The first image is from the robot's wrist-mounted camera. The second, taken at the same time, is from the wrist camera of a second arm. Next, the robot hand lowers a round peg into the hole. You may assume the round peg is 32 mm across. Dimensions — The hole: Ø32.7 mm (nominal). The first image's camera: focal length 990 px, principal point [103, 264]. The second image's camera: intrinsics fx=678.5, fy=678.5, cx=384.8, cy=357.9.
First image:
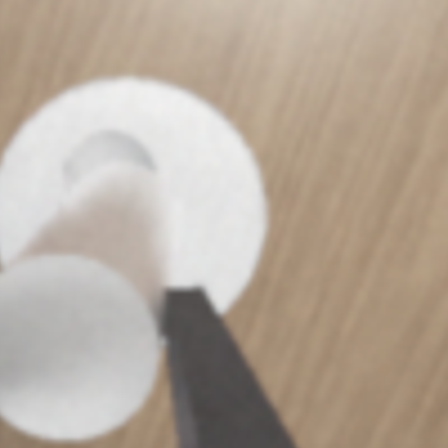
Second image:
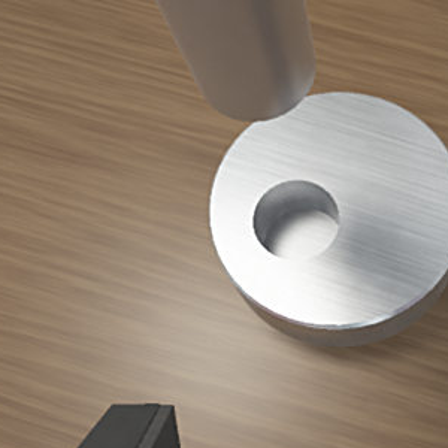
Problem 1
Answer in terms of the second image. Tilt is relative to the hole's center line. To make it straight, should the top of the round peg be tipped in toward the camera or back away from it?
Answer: It should be tipped 3 degrees back away from the camera.

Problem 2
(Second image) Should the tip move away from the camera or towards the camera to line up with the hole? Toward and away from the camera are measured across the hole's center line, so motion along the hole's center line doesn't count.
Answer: towards

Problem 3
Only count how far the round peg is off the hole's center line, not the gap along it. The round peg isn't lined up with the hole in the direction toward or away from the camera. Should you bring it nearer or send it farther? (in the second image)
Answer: Nearer
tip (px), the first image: [122, 222]
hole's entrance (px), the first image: [109, 177]
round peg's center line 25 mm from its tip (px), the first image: [113, 242]
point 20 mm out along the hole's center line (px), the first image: [107, 186]
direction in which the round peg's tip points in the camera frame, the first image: [0.11, -0.24, 0.97]
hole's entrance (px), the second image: [295, 219]
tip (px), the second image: [255, 66]
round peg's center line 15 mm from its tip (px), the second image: [243, 28]
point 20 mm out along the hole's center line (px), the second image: [287, 194]
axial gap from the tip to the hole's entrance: 78 mm
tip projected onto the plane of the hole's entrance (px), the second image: [296, 202]
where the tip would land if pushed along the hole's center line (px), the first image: [130, 177]

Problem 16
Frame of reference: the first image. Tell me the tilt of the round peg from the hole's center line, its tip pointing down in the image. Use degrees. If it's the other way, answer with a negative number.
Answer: 0

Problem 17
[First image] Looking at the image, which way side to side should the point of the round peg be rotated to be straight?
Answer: Left

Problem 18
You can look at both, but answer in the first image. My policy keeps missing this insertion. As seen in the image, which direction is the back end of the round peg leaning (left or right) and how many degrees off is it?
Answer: Left, 4 degrees
